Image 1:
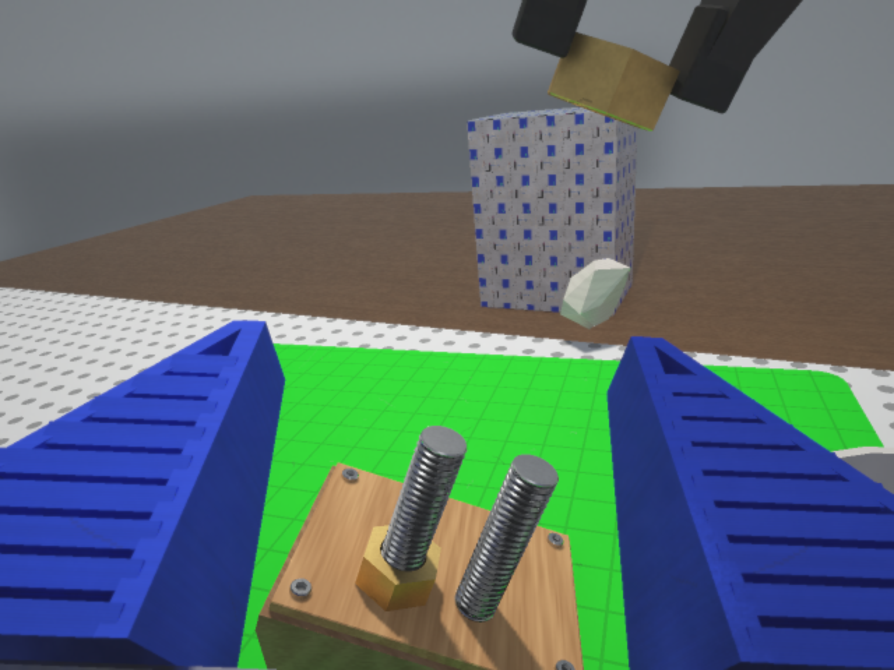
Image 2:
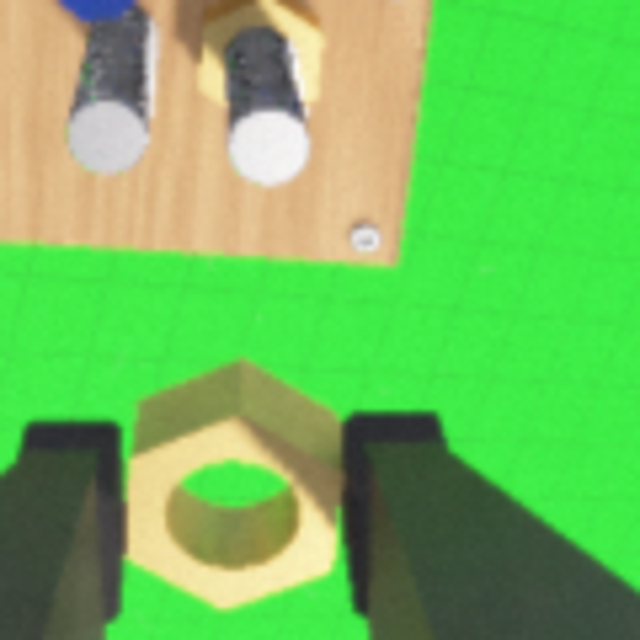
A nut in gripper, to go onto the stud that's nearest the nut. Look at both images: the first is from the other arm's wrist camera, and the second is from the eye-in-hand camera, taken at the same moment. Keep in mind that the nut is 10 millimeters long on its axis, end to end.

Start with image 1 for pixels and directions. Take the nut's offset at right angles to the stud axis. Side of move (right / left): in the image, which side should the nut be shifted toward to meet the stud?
Left
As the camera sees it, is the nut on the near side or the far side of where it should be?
the far side
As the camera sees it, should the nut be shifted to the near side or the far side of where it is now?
the near side
